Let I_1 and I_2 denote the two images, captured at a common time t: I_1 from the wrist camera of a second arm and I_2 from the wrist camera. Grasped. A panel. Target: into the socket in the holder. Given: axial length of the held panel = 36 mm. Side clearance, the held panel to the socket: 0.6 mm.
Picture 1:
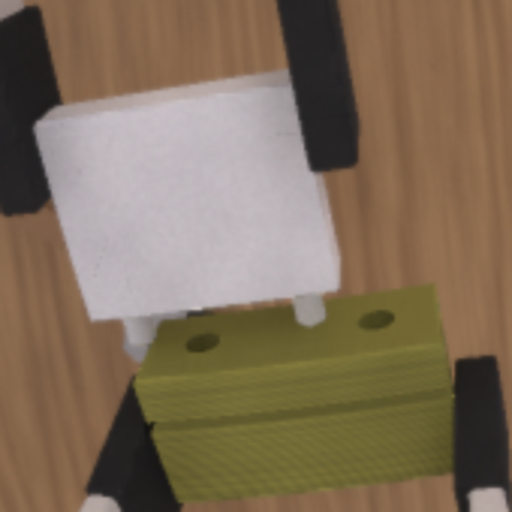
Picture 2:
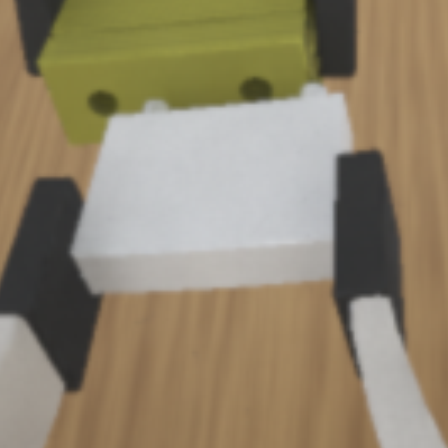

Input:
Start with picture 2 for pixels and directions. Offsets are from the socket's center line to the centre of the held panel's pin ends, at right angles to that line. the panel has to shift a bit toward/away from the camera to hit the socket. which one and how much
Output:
away, 2.4 mm
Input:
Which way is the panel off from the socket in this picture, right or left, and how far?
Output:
Right, 8.7 mm
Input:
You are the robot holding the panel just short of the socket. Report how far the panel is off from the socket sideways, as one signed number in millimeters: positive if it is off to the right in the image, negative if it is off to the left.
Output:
+8.7 mm
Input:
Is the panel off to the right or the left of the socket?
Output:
It's off to the right.
